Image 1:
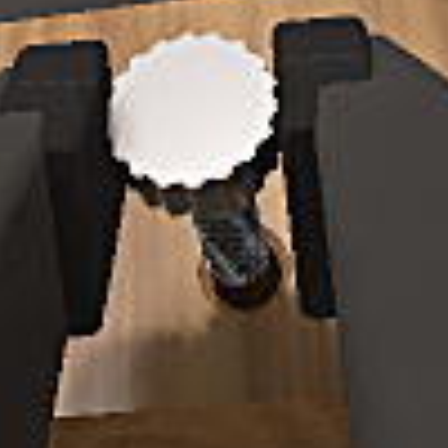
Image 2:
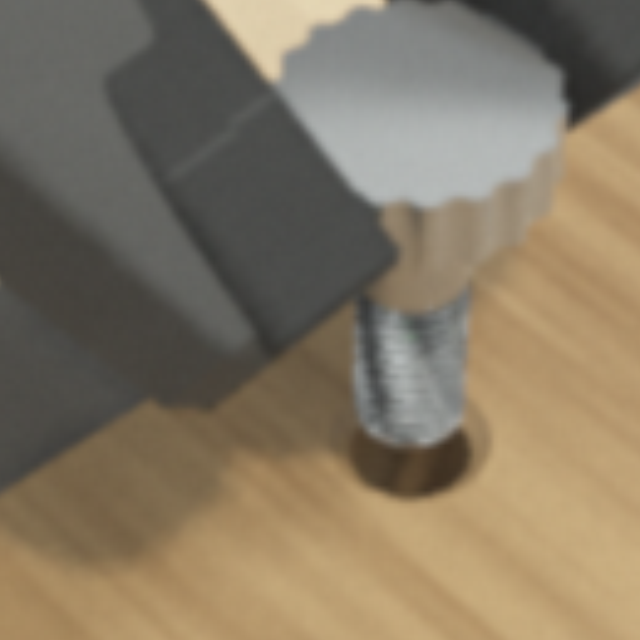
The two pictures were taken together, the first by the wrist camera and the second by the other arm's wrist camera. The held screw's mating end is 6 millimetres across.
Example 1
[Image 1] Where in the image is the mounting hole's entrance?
[244, 268]
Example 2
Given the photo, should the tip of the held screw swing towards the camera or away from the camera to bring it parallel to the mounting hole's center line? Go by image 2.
Towards
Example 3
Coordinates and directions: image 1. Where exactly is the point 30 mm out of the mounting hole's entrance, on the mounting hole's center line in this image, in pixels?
[170, 84]
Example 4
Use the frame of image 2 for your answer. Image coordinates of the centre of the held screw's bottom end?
[409, 405]
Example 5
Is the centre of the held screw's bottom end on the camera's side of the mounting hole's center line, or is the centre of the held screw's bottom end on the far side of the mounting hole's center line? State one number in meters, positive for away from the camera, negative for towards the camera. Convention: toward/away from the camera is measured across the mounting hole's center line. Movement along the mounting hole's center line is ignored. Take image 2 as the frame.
0.0000
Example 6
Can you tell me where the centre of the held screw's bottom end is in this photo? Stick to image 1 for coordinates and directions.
[238, 255]
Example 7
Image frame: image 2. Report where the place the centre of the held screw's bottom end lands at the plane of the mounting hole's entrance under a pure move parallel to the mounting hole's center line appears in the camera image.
[409, 438]
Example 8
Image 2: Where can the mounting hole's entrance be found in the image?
[410, 438]
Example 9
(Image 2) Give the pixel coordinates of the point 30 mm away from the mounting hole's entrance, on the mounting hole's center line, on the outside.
[412, 12]
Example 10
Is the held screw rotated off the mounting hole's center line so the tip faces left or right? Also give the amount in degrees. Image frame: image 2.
0.6° left
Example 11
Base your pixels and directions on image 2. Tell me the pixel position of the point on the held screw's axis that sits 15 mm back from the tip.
[414, 211]
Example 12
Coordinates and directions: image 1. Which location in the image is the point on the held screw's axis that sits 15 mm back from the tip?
[207, 161]
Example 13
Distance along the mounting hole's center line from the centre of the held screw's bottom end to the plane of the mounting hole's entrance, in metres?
0.0026 m
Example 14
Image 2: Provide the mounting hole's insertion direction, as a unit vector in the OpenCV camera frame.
[0.01, 0.75, 0.67]
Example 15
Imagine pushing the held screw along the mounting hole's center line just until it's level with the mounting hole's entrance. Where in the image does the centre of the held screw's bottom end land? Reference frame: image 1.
[244, 269]
